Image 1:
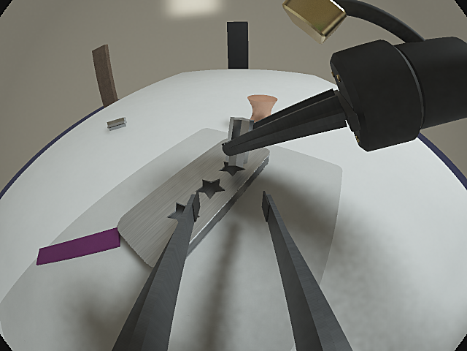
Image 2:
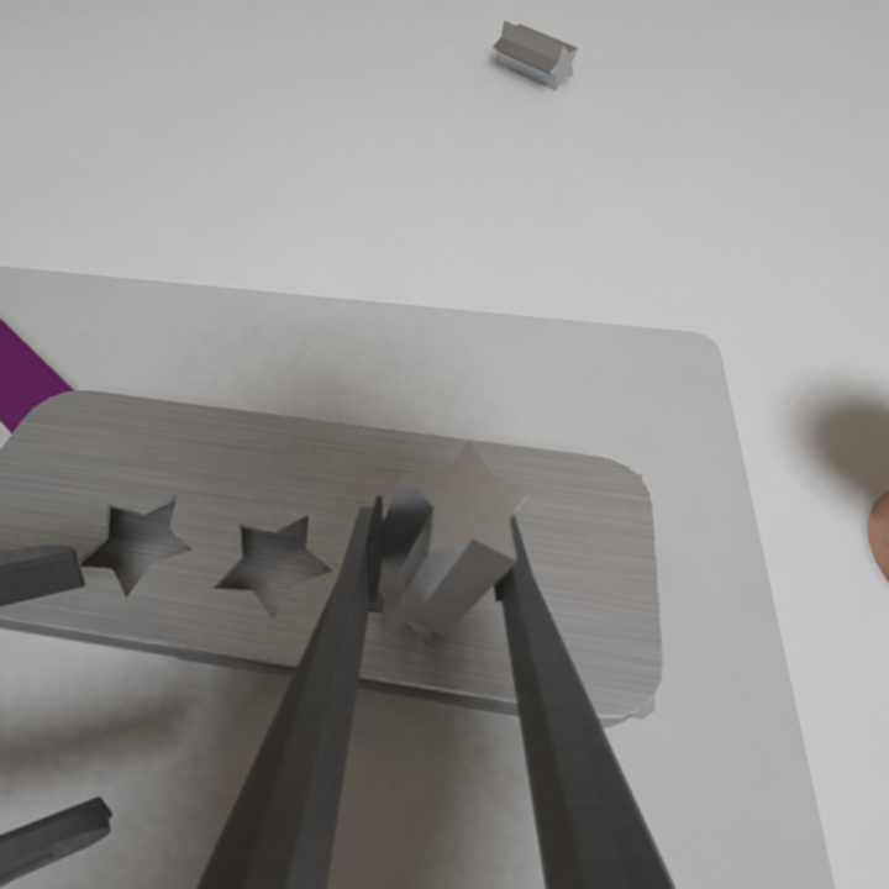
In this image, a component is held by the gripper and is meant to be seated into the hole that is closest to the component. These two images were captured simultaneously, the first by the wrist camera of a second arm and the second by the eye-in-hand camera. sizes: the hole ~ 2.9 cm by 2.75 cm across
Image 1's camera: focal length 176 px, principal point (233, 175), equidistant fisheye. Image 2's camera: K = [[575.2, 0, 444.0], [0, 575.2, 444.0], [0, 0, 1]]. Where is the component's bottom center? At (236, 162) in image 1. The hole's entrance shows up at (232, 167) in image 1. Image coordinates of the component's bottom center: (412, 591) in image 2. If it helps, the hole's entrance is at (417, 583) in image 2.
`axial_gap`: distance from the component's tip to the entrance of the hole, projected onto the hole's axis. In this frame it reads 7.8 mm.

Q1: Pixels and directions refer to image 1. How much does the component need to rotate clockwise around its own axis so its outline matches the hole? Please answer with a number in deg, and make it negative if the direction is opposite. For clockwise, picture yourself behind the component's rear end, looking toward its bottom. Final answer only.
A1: +28
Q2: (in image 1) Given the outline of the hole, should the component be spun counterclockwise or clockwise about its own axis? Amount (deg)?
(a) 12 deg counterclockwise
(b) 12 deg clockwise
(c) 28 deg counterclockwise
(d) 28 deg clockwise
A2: d
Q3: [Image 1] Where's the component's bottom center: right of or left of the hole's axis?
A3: right
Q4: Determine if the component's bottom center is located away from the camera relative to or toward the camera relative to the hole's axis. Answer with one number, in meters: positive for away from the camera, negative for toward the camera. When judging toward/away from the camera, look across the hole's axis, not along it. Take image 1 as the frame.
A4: -0.0028
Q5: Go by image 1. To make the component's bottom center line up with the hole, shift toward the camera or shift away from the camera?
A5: away
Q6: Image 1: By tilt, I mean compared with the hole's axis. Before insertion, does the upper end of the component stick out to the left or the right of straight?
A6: right
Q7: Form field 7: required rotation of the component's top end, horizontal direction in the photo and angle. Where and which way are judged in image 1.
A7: Left, 8°
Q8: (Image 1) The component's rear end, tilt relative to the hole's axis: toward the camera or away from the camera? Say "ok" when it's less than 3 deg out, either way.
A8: away
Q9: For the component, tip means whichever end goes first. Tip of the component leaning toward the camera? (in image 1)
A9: Yes
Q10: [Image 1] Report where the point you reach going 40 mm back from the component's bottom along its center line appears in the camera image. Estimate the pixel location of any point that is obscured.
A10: (241, 124)
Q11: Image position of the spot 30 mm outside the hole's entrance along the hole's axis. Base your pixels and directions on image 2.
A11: (413, 525)
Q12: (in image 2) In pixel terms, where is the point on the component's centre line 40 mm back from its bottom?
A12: (462, 514)
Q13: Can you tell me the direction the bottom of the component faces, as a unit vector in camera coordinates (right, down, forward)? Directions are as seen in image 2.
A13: [-0.26, 0.53, 0.81]
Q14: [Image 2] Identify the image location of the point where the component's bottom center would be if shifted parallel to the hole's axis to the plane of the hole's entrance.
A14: (414, 603)
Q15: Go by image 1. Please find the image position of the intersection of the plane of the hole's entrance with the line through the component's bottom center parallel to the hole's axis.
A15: (236, 169)
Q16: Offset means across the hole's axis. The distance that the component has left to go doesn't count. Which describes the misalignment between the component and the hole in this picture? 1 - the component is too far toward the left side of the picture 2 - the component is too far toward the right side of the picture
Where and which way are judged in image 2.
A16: 1
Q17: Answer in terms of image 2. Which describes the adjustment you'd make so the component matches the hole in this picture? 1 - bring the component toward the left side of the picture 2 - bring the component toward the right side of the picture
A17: 2
